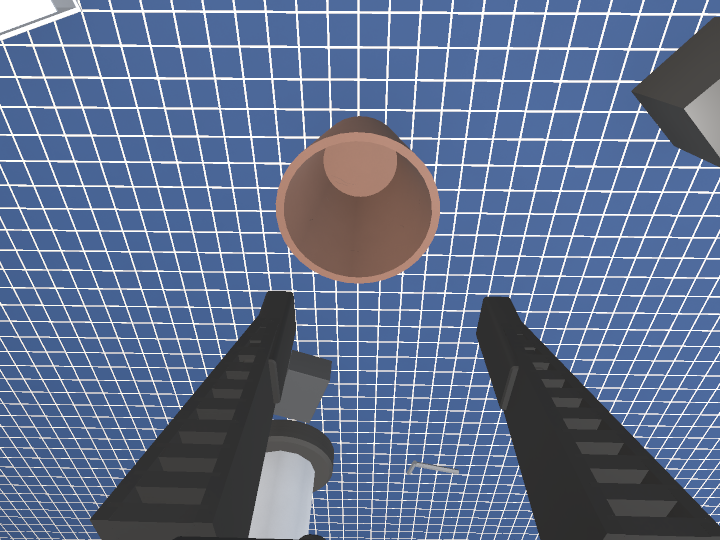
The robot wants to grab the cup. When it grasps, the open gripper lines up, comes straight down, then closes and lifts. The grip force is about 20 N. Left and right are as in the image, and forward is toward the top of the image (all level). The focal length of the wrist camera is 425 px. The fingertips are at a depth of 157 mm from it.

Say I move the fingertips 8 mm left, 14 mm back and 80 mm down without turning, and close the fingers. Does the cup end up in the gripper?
No.

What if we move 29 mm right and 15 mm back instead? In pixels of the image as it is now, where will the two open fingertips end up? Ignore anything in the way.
(371, 343) and (547, 347)

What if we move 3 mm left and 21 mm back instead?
(291, 353) and (462, 357)
